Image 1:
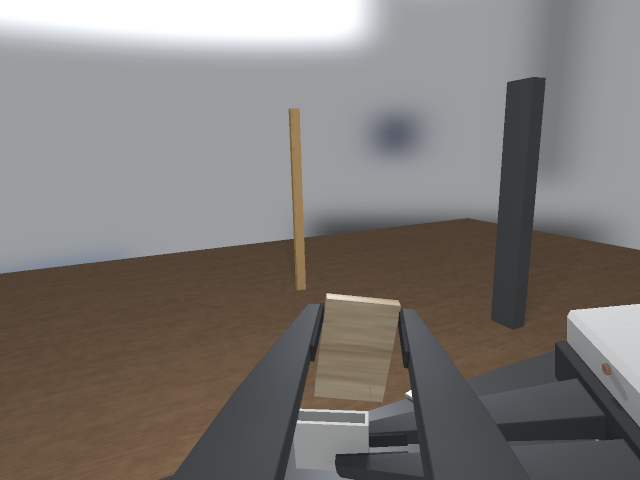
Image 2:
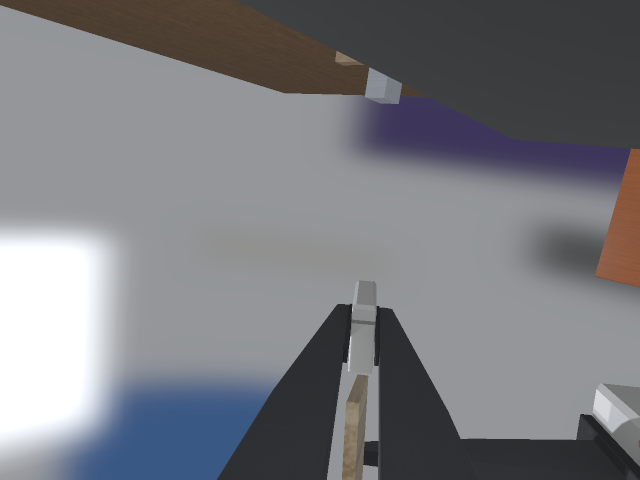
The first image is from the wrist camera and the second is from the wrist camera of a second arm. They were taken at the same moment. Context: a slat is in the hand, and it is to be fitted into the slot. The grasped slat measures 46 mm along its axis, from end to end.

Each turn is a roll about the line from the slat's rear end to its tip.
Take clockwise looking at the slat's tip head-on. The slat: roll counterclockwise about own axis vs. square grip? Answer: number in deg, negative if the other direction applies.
-6
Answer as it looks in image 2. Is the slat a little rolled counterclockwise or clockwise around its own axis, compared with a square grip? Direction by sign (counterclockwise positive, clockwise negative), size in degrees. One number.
-6
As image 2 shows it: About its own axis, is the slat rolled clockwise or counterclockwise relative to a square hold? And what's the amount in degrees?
6 degrees clockwise
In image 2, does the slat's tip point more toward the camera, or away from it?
toward
